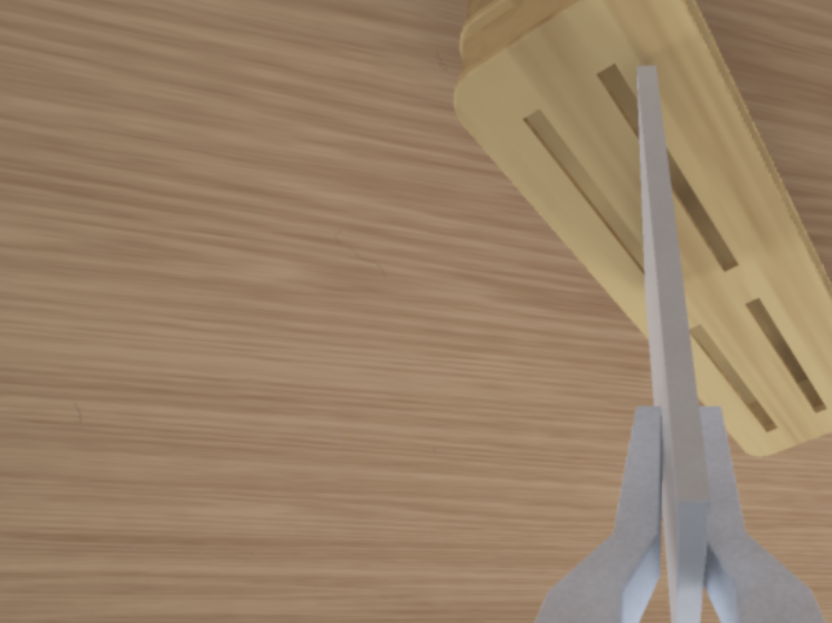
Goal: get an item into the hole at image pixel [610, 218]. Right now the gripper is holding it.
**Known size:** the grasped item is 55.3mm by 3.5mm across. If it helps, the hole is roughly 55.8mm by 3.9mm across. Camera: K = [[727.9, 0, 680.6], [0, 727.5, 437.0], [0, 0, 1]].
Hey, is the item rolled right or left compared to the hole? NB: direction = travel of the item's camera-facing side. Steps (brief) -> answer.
Across its tip, its midline runs from [641, 198] to [658, 197]
Matched to the hole, that would run from [642, 201] to [657, 194]
So it's rolled about 28° right
Final answer: Right

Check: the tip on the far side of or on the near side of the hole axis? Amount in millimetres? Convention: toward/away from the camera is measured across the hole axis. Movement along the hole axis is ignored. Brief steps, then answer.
Tip at [649, 197], hole at [610, 218]
Gap along the axis ≈ 1.6 mm
Pushed straight in, it lands at [649, 193]
Its miss has a component of 20.1 px to the near side
Scale that way ≈ 3.95 px/mm
Offset = 20.1 / 3.95 = 5.1 mm
Final answer: Near side, 5.1 mm

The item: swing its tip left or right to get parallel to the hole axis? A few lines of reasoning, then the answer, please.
Tip at [649, 197]
50 mm back along its center line: [667, 380]
If it were straight, that would be at [678, 380]
The difference has a component of 11.2 px left
At about 5.91 px/mm, that's 11.2 / 5.91 = 1.9 mm
Its rear end leans asin(1.9 / 50) = 2° that way, so its tip points right
Final answer: Left

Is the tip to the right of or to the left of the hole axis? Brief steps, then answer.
Tip at [649, 197], hole at [610, 218]
Gap along the axis ≈ 1.6 mm
Pushed straight in, it lands at [649, 193]
Its miss has a component of 41.5 px right
Scale that way ≈ 4.7 px/mm
Offset = 41.5 / 4.7 = 8.8 mm
Final answer: Right
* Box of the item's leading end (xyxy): [636, 64, 659, 296]
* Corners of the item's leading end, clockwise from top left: [636, 65], [655, 64], [659, 296], [645, 296]
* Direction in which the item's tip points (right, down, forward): [-0.08, -0.81, 0.58]
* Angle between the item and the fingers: 13°
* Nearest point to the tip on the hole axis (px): [611, 222]
